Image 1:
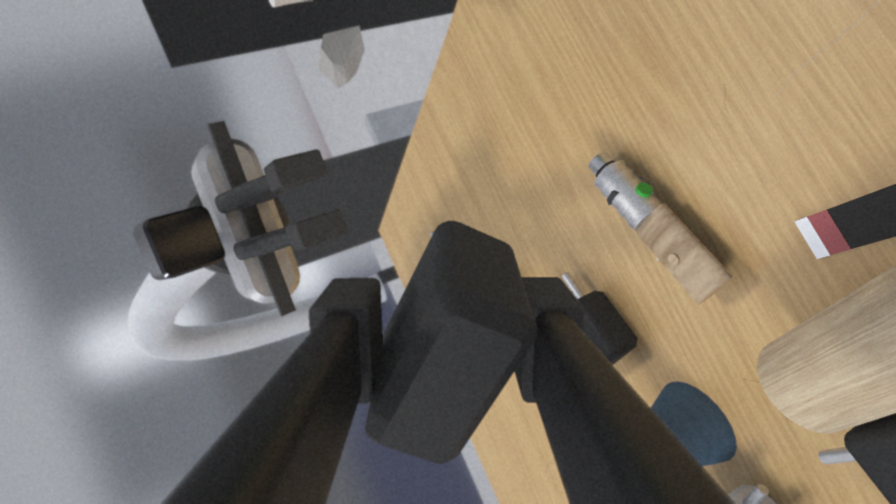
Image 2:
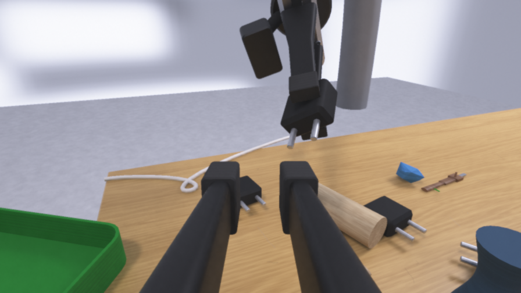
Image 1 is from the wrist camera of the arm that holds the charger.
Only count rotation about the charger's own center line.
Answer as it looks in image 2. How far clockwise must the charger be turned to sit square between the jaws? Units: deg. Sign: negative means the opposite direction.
+25.4

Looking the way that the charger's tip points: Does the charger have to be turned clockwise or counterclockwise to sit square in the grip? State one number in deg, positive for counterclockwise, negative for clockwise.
+25.4

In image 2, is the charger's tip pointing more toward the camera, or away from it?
toward

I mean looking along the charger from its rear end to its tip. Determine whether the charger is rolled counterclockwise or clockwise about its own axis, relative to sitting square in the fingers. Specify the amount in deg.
25.4 deg clockwise

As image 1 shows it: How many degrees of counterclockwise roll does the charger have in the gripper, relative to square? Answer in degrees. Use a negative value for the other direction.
-25.4
